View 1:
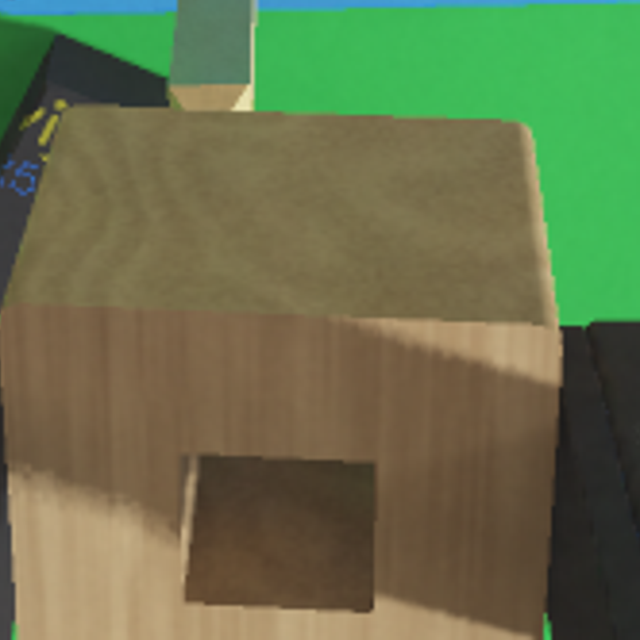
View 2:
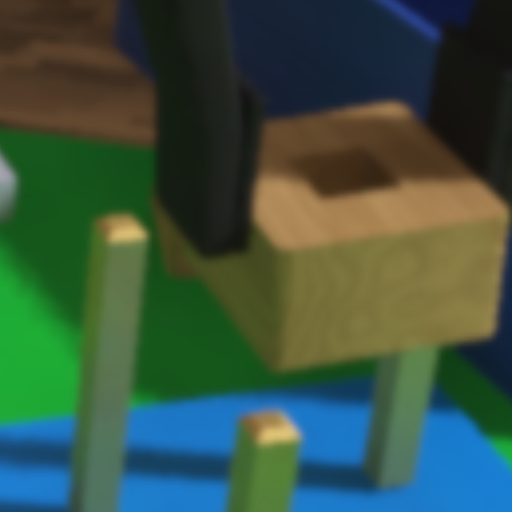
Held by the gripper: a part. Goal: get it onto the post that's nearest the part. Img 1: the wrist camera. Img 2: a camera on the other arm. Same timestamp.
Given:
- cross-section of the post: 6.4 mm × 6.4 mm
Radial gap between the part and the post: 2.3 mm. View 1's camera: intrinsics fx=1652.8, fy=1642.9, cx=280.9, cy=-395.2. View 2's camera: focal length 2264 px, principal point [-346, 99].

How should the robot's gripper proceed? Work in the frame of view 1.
Tilt the part's back end 3.4 degrees right, pivoting on its leading end. Shift the part 6.5 mm left. Then slide it straight on.
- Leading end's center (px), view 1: [294, 303]
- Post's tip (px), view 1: [209, 129]
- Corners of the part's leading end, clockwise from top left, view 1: [58, 101], [533, 118], [513, 492], [76, 471]
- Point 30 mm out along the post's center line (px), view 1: [189, 425]
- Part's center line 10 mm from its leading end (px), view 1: [285, 418]
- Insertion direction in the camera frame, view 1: [0.00, -0.30, 0.95]
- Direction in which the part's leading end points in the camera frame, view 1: [0.06, -0.31, 0.95]
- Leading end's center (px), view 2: [332, 292]
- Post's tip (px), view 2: [270, 419]
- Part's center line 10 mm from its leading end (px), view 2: [338, 228]
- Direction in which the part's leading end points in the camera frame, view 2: [0.07, 0.88, 0.47]
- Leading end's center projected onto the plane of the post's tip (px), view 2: [314, 413]
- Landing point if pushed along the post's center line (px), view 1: [292, 126]
